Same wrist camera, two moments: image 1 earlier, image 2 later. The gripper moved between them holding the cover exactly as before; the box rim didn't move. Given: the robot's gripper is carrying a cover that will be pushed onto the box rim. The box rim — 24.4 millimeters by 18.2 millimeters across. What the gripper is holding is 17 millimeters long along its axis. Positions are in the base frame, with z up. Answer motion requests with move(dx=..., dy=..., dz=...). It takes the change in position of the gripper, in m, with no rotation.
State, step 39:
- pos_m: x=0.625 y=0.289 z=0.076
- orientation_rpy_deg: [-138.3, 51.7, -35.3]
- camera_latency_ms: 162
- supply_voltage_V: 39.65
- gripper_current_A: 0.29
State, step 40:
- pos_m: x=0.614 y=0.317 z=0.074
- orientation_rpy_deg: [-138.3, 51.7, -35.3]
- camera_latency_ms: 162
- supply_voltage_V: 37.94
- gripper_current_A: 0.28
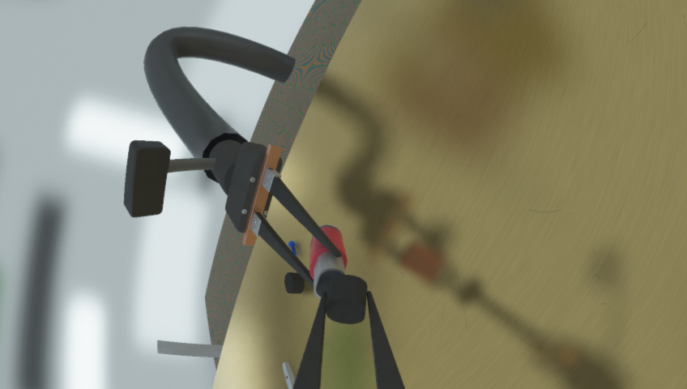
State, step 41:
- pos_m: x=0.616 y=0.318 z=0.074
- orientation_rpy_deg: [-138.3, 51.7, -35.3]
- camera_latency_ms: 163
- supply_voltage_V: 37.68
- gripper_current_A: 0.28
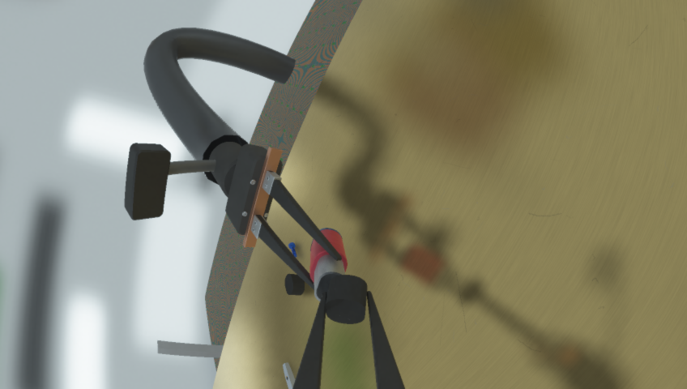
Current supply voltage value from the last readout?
37.68 V
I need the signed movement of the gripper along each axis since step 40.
x=0.002 y=0.001 z=0.000
